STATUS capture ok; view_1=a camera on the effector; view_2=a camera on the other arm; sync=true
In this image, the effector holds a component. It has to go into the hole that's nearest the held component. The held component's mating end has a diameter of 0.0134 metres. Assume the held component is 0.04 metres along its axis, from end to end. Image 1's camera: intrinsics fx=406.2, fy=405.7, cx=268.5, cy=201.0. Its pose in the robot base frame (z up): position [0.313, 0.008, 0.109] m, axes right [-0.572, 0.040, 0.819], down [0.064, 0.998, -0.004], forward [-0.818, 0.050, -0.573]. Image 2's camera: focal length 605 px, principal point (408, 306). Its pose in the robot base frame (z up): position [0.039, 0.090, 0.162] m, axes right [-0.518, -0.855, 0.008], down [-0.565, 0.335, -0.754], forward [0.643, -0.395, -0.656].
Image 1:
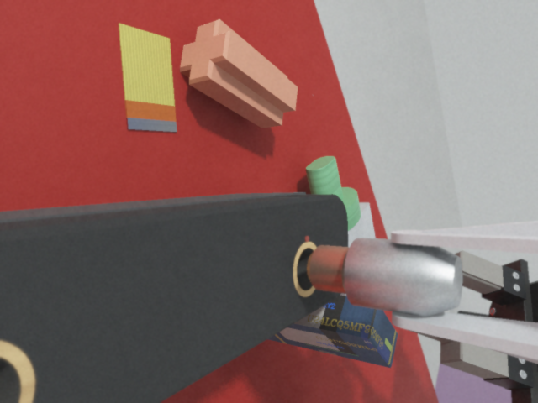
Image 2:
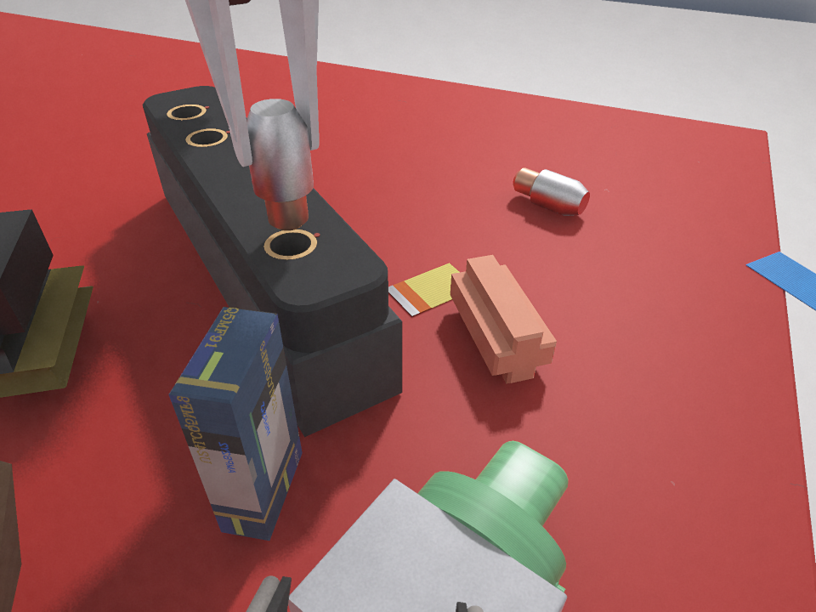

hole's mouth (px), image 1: (307, 269)
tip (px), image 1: (314, 266)
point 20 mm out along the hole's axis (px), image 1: (367, 275)
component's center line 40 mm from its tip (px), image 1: (457, 281)
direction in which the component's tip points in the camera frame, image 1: [-0.82, 0.00, 0.57]
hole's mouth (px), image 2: (290, 243)
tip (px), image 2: (289, 223)
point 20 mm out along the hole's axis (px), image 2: (283, 191)
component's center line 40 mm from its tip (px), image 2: (272, 107)
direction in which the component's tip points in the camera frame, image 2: [0.00, 0.75, 0.66]
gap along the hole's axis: 5.1 mm
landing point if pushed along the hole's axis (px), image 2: (291, 235)
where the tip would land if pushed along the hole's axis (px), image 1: (300, 265)

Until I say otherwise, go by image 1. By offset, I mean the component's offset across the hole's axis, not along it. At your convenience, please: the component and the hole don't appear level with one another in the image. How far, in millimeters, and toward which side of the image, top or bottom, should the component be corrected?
Toward the bottom, 0.9 mm

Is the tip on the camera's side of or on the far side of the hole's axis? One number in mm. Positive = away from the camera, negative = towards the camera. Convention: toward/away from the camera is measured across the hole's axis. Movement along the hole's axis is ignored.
-4.9

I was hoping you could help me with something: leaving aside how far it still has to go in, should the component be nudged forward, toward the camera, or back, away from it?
back

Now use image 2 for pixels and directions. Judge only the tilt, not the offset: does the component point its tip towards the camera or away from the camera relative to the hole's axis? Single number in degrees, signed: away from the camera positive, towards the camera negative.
0
